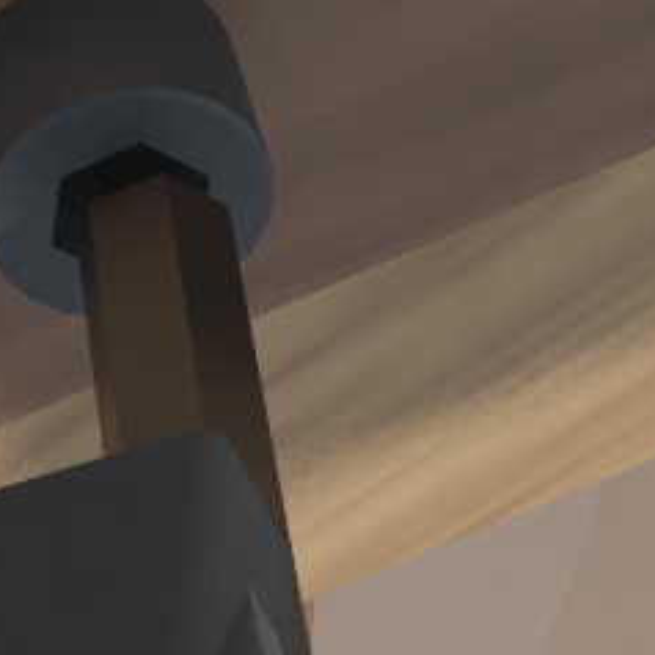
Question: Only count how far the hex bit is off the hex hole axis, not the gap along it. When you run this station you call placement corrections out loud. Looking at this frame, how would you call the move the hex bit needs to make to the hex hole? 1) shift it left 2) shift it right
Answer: 1
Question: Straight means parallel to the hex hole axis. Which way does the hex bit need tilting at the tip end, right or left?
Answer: Left
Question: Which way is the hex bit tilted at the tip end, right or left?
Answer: Right
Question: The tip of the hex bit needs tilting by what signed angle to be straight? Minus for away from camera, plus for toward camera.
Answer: -2.5°
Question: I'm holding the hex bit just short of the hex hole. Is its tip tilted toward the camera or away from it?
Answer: Toward the camera.
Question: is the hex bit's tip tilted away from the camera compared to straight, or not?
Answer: no
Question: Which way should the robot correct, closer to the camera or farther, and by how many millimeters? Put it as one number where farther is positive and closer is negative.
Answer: +0.6 mm
